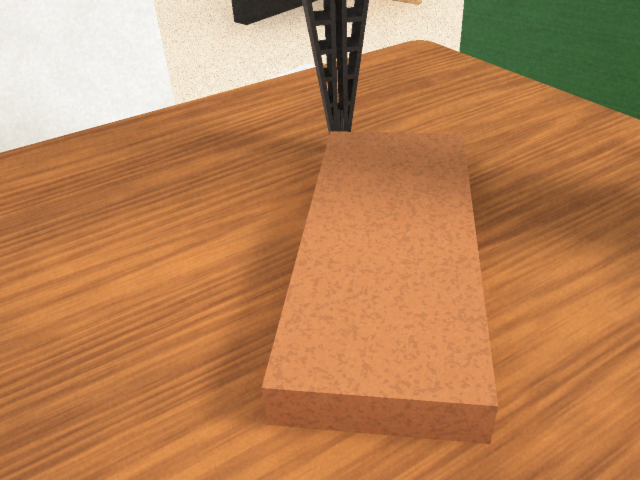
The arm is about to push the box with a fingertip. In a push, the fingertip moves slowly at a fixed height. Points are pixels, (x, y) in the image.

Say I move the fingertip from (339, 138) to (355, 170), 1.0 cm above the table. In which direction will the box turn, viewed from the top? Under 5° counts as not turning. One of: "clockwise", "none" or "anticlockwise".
none
